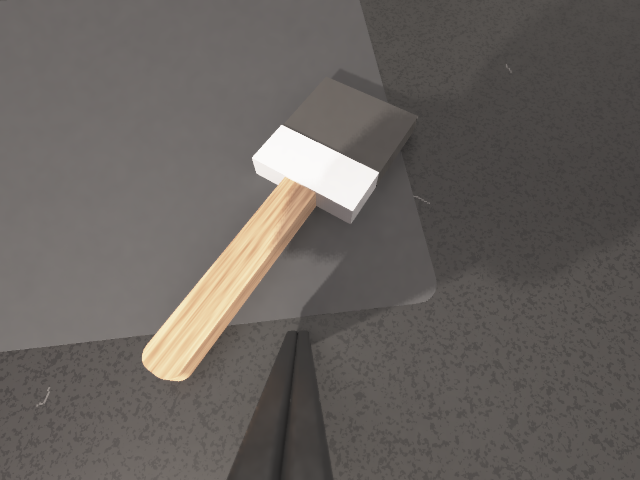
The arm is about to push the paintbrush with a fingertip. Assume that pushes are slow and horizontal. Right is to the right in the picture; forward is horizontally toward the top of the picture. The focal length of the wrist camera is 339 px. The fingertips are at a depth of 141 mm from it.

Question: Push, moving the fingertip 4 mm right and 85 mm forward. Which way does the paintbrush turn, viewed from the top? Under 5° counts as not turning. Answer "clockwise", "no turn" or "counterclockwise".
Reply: no turn

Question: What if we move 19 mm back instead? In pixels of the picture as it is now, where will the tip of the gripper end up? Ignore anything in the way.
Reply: [297, 389]
